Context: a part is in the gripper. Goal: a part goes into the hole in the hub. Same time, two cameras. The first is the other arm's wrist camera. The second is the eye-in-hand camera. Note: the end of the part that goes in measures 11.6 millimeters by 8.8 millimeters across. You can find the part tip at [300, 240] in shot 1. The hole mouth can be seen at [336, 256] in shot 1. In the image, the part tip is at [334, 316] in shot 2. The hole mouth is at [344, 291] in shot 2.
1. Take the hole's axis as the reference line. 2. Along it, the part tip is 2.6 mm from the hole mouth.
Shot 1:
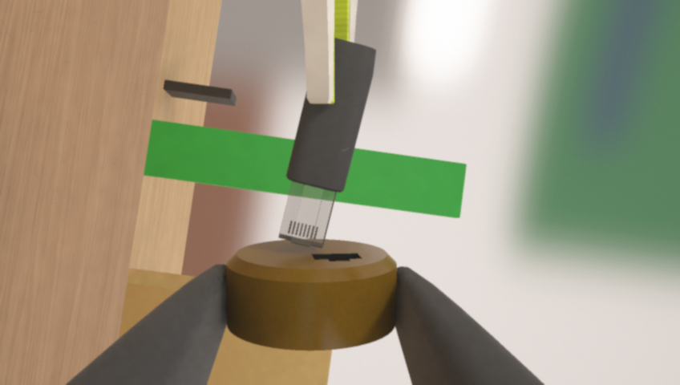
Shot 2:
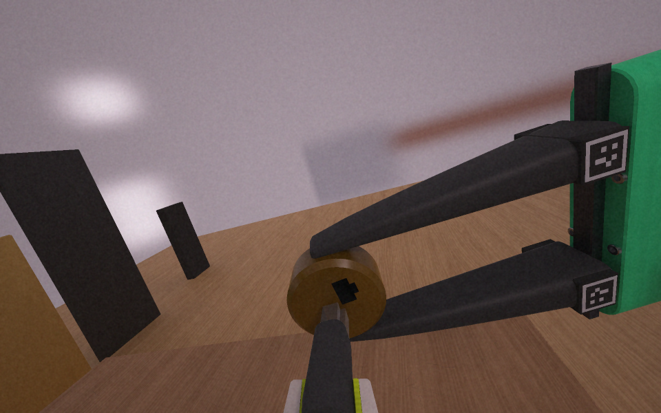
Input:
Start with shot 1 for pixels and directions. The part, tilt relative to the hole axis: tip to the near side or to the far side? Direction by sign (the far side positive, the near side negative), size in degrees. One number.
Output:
1
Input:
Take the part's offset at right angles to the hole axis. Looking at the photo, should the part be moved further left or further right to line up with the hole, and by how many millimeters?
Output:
Further right, 9 mm
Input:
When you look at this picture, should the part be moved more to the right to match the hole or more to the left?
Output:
right
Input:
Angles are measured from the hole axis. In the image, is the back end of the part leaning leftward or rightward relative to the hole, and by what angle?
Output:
Rightward, 13°
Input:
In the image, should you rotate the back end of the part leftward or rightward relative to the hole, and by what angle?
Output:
Leftward, 13°
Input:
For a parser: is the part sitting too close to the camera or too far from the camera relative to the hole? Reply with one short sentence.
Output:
It is too far from the camera.
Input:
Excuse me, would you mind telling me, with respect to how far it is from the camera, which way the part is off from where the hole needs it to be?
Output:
Too far from the camera
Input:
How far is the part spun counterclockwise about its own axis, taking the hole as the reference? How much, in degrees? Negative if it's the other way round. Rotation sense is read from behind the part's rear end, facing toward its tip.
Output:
-7
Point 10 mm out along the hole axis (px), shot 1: [337, 216]
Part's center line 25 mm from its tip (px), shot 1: [323, 146]
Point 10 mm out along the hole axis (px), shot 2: [345, 308]
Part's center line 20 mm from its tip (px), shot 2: [332, 346]
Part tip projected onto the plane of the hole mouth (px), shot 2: [334, 312]
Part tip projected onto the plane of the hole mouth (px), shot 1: [300, 250]
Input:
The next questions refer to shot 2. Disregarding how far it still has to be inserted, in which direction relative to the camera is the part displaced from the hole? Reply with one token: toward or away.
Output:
away
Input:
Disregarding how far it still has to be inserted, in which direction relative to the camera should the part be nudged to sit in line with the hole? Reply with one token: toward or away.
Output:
toward
